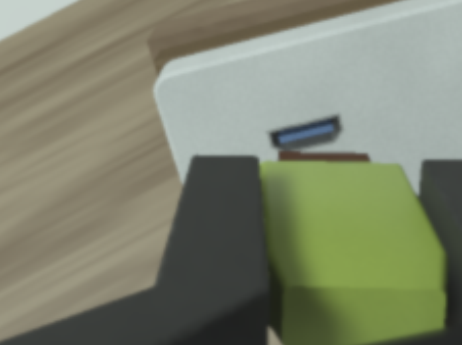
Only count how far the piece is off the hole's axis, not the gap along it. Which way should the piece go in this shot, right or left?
It should go left.

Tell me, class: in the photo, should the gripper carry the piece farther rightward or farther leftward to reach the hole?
It should carry it farther leftward.

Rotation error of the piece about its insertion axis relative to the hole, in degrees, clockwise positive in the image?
+16.7

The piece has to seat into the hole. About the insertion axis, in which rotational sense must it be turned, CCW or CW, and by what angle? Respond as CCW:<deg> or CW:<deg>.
CCW:16.7

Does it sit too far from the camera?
No.

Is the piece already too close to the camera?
Yes

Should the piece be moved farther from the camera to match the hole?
Yes

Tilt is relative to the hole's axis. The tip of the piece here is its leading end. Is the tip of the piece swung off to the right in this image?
No.
